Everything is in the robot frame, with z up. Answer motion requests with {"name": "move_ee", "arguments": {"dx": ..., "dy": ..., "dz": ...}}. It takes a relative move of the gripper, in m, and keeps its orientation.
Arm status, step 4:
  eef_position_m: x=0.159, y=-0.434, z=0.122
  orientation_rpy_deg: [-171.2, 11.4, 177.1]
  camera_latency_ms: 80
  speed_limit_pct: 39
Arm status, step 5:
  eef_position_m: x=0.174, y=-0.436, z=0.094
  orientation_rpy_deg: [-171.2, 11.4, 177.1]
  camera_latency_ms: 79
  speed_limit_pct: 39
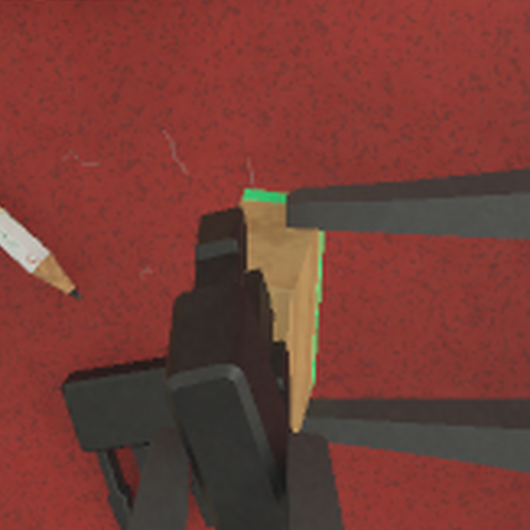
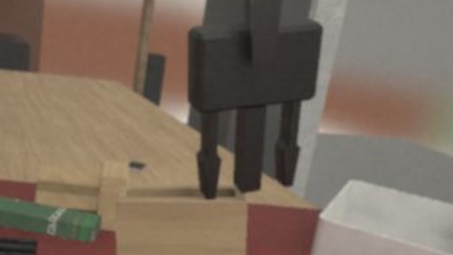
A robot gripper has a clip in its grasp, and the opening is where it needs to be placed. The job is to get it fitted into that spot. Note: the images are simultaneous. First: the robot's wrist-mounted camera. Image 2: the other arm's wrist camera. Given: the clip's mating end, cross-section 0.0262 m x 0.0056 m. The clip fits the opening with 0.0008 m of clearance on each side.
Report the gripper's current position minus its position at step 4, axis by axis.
x=0.015, y=-0.002, z=-0.028
